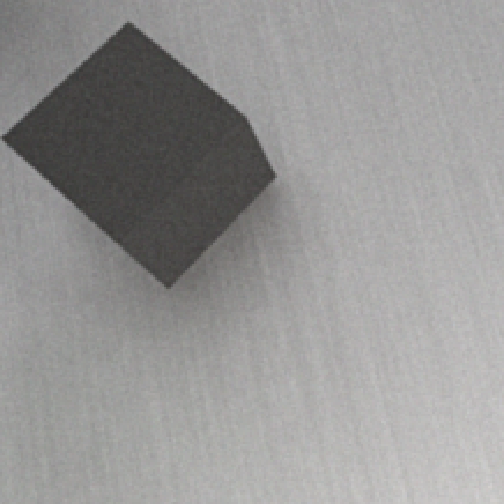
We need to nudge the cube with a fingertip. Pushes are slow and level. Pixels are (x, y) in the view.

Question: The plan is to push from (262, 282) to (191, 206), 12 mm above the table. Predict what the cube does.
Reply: It slides along with almost no turn.
